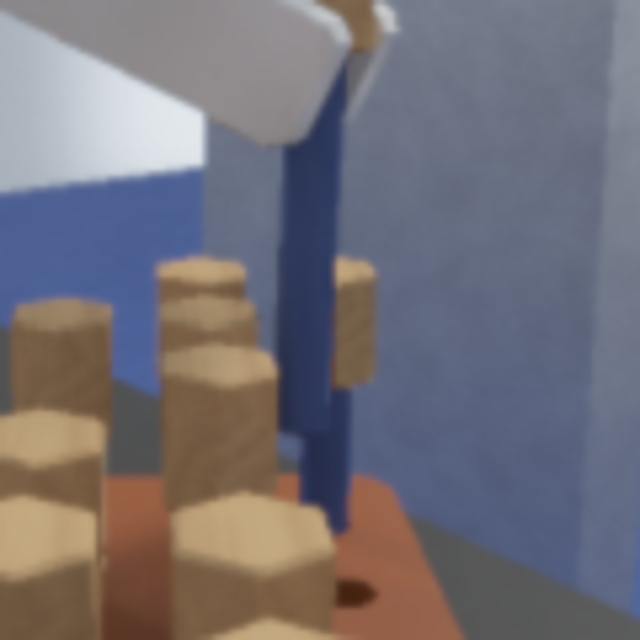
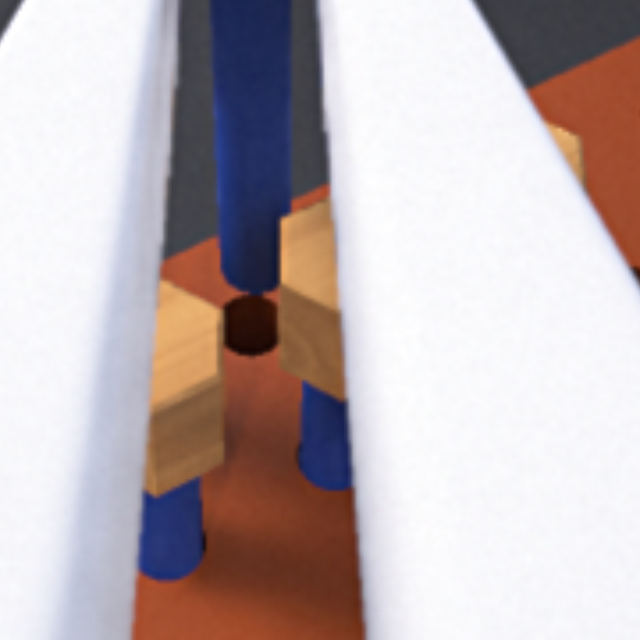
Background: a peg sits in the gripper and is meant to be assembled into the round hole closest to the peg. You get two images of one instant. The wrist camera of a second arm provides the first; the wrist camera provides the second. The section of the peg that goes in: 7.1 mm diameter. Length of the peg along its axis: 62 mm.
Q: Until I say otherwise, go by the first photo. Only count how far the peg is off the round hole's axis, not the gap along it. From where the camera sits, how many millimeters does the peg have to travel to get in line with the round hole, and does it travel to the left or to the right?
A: 6.3 mm, to the right
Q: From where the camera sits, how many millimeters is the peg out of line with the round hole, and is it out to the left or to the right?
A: 6.3 mm, to the left
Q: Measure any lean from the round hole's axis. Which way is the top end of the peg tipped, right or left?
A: It's tipped right.
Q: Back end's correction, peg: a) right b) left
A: b
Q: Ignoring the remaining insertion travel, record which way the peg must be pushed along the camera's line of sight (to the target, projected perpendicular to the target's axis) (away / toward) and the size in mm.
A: Toward, 1.8 mm
